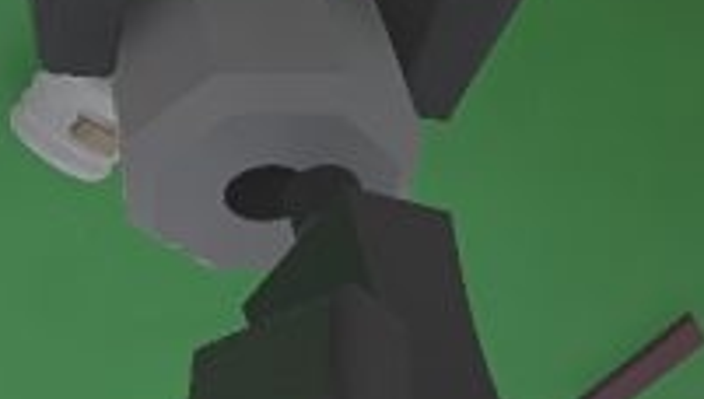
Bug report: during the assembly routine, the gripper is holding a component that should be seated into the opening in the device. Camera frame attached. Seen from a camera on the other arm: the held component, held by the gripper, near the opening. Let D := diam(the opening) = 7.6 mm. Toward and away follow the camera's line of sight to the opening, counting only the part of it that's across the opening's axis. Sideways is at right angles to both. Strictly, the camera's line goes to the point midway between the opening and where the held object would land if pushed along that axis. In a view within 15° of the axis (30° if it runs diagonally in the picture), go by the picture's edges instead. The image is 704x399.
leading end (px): (321, 188)
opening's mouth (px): (268, 194)
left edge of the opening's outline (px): (226, 201)
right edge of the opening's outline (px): (310, 187)
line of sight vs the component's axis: 54°
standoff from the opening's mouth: 3 mm
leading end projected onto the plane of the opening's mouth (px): (315, 163)
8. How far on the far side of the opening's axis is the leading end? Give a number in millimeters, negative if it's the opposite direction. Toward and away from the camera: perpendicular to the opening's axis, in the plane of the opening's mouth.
-3
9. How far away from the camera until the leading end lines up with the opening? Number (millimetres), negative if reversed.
3
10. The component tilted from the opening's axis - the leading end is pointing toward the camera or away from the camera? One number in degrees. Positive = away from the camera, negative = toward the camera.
-4
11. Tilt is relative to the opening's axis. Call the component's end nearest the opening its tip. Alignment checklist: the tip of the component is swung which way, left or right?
left
